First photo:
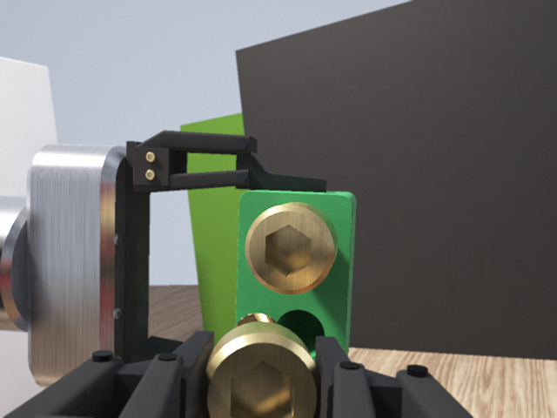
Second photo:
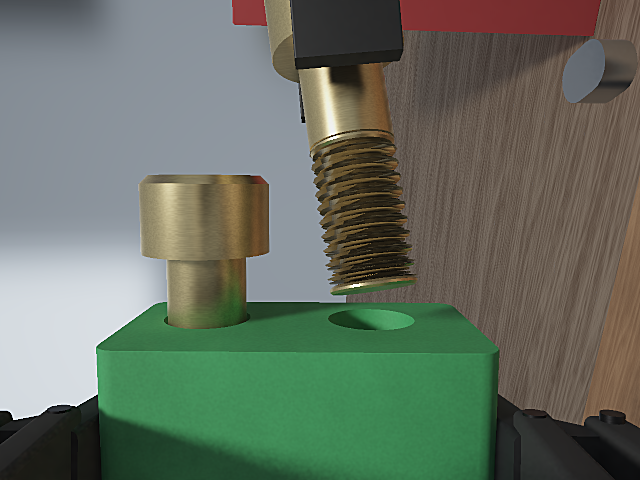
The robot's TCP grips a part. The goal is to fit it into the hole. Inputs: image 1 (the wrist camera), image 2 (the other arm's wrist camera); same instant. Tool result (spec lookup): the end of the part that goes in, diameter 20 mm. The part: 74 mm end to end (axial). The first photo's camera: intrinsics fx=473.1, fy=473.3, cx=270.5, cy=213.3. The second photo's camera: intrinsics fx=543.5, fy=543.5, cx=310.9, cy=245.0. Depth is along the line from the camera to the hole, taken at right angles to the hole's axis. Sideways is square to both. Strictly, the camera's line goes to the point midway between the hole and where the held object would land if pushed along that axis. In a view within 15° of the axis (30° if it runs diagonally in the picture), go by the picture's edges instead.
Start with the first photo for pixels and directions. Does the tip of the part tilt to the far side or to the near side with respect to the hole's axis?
far side
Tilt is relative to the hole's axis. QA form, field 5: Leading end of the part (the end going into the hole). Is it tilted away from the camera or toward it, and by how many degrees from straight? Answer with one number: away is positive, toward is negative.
14.4°
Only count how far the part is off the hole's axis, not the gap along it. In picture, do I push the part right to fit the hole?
Yes
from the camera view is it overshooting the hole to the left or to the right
to the left
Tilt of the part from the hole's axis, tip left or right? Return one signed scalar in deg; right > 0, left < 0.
-9.1
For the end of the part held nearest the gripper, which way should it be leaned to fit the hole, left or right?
left
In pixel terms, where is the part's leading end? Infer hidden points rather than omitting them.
(256, 336)
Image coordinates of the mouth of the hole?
(299, 334)
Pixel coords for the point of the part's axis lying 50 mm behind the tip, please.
(259, 371)
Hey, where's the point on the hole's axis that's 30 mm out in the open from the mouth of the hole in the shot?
(286, 362)
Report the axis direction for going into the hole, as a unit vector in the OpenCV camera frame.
[0.22, -0.07, 0.97]
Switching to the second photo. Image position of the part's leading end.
(373, 289)
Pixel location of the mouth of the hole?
(370, 318)
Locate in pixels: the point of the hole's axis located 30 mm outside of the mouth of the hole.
(372, 197)
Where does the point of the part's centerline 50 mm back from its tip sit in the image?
(341, 75)
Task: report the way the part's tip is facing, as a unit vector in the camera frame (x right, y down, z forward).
[0.13, 0.98, -0.15]
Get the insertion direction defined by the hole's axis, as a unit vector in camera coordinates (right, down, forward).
[0.00, 0.99, 0.11]
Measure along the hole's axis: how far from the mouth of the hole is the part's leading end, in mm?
10.4 mm
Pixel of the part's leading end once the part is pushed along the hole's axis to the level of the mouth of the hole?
(373, 336)
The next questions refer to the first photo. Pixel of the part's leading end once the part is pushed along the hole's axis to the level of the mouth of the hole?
(262, 328)
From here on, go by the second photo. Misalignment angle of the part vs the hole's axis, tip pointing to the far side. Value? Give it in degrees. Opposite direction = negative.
-14.2
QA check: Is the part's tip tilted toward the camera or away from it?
The tip is tilted 14.2° toward the camera.
